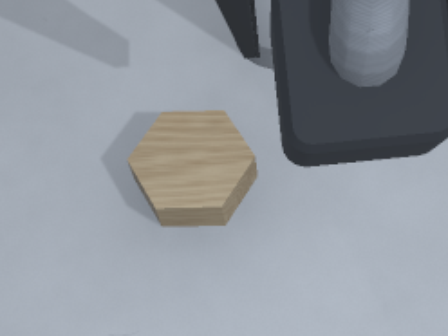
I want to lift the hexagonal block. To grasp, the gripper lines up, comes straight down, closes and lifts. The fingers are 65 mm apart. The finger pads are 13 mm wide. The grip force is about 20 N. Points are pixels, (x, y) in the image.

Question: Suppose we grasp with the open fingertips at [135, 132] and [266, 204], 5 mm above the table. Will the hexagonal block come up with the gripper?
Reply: Yes
